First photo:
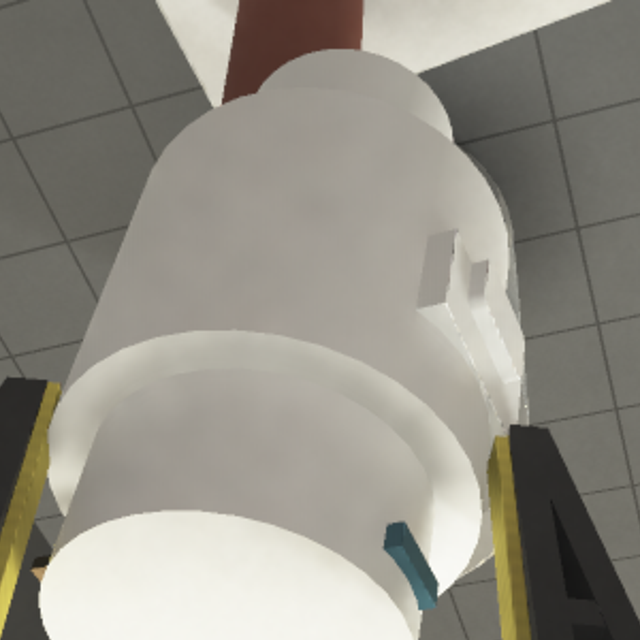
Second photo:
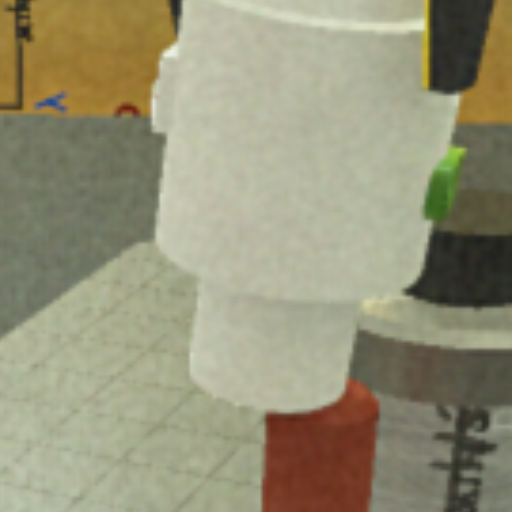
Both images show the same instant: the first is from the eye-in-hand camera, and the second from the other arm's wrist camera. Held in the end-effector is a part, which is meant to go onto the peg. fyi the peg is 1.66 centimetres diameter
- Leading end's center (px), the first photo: (348, 143)
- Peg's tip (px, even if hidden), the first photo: (283, 169)
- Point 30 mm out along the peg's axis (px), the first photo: (265, 337)
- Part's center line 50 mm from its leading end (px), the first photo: (268, 463)
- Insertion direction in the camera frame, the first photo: [0.06, -0.73, 0.69]
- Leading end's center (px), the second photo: (266, 377)
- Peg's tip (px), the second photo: (323, 390)
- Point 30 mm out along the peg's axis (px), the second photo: (339, 185)
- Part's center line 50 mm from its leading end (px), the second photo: (325, 25)
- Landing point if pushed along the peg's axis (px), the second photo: (265, 386)
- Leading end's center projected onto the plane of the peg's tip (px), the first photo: (349, 136)

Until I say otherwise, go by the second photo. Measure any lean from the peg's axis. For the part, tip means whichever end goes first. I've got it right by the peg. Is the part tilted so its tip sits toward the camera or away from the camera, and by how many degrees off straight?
Tip away from the camera, 3°

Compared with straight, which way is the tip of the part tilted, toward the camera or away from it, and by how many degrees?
Away from the camera, 3°

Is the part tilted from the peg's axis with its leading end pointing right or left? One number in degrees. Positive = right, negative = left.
-6

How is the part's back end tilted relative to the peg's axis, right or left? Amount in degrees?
Right, 6°

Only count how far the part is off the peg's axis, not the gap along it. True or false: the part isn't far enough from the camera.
False

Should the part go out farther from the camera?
No
